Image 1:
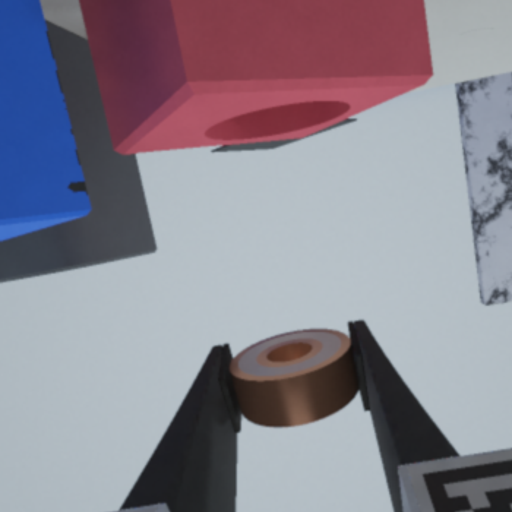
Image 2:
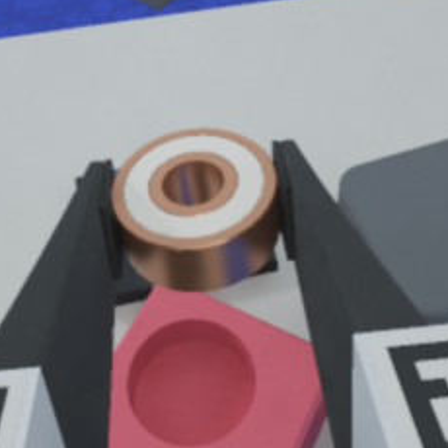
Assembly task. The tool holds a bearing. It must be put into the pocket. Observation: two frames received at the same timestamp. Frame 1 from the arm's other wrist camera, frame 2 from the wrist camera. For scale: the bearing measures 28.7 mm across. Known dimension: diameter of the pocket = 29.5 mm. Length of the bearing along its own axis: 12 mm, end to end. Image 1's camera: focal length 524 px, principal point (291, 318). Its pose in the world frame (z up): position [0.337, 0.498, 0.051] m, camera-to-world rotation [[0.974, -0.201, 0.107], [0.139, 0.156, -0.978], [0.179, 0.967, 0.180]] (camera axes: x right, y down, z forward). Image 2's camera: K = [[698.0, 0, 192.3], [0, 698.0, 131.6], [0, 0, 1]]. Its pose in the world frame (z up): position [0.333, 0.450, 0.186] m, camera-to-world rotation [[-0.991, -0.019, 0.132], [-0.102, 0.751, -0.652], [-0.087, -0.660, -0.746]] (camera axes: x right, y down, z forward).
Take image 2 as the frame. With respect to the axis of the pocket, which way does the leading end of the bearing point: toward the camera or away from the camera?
Toward
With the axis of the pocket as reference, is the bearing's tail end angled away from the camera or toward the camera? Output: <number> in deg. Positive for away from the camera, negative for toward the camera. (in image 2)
7
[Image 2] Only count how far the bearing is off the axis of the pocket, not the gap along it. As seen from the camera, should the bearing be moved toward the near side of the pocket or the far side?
near
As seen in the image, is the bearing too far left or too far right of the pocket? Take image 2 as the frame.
Too far right
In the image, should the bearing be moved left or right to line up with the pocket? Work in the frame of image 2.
Left
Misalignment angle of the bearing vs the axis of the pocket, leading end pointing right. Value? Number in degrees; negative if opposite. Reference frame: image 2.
1
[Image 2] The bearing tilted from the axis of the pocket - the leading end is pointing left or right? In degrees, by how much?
Right, 1°
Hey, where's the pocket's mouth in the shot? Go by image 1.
(277, 122)
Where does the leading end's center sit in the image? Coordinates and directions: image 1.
(289, 352)
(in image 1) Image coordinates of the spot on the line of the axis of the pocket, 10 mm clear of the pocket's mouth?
(286, 173)
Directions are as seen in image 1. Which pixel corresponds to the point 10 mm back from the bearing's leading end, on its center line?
(298, 390)
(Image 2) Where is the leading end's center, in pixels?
(201, 226)
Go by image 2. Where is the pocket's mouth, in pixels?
(191, 379)
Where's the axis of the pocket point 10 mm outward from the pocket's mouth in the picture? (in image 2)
(187, 360)
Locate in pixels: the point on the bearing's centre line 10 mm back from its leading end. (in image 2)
(194, 188)
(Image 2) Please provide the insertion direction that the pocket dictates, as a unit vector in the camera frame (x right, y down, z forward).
[0.09, 0.66, 0.75]
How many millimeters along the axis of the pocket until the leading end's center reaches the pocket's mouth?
49 mm
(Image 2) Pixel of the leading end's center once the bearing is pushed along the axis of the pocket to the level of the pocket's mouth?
(217, 343)
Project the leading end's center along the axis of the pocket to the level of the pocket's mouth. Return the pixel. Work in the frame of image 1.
(248, 135)
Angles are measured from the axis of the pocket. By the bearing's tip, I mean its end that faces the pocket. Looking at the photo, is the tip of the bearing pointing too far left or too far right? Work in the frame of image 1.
It's pointing too far left.
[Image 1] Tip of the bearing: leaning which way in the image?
Left
